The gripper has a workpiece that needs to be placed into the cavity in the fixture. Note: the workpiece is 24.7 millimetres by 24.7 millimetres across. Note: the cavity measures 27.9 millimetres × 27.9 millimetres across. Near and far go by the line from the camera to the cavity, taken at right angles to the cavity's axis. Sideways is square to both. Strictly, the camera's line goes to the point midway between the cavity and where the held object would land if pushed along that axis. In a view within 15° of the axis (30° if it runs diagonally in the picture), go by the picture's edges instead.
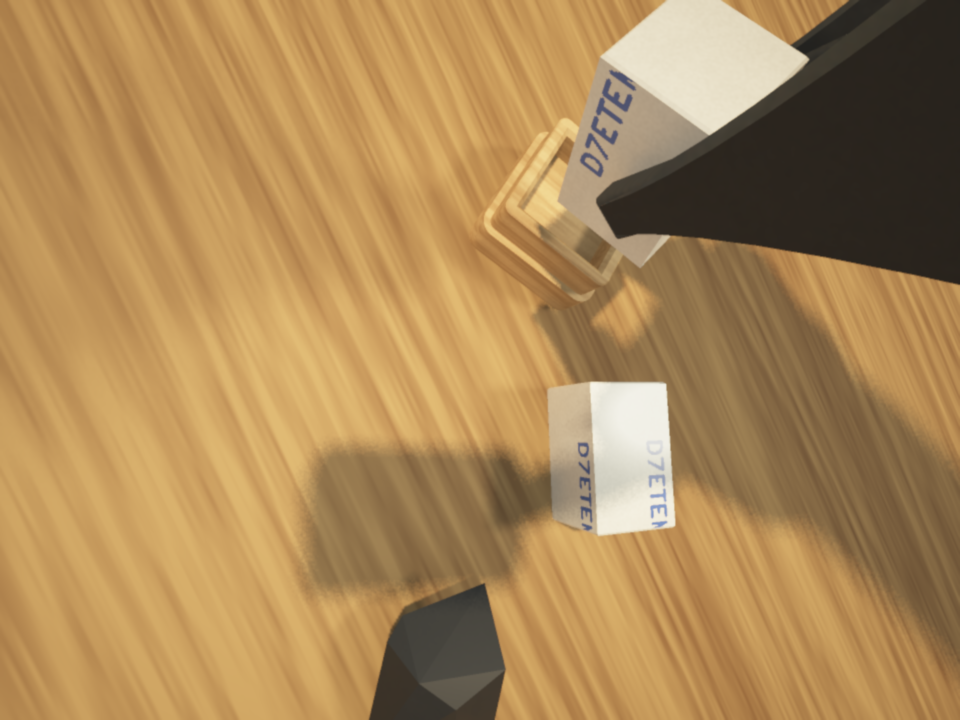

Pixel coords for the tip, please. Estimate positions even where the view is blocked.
(630, 202)

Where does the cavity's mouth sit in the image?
(584, 200)

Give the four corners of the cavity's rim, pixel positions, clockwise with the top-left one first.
(569, 133), (641, 195), (600, 268), (522, 205)

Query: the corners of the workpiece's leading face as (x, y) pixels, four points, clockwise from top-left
(559, 202), (622, 144), (699, 202), (638, 266)

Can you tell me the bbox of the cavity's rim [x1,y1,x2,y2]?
[522, 133, 641, 268]

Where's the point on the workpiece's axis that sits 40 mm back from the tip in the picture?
(706, 56)

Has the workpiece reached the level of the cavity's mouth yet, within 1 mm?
No

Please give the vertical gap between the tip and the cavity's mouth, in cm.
2.30 cm

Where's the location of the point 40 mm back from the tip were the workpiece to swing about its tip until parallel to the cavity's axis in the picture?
(778, 105)

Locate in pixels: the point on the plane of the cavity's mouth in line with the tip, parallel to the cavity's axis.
(579, 235)

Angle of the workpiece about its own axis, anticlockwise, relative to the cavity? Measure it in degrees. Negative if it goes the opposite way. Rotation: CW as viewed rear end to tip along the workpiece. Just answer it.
-14

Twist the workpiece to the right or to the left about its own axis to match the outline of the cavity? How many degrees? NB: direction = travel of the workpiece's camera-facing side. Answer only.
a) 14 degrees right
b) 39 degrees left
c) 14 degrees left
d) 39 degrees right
a

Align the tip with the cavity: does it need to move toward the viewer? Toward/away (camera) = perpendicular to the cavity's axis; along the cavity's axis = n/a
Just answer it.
No

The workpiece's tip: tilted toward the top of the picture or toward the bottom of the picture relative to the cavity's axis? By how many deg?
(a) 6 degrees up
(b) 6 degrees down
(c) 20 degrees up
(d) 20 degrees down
d

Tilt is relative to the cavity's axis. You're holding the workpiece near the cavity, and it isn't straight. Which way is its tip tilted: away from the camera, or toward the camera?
away
